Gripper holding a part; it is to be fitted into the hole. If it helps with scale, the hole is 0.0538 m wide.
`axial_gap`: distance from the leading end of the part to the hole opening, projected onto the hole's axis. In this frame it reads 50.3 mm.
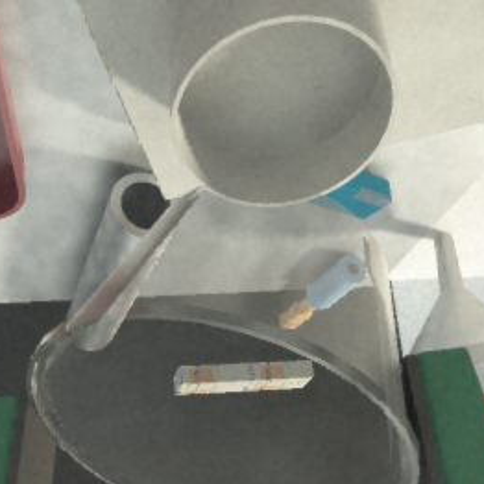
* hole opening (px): (282, 125)
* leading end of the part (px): (265, 278)
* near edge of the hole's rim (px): (274, 24)
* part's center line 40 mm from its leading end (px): (217, 432)
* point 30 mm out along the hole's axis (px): (292, 218)
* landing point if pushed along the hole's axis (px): (250, 111)
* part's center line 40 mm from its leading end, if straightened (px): (280, 448)
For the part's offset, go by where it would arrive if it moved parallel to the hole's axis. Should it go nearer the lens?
No
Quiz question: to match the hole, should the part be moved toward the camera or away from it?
Away from it
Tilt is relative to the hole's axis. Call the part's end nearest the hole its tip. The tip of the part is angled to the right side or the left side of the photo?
It is angled to the right side.
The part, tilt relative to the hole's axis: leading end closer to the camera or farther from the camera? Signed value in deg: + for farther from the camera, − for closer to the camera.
9
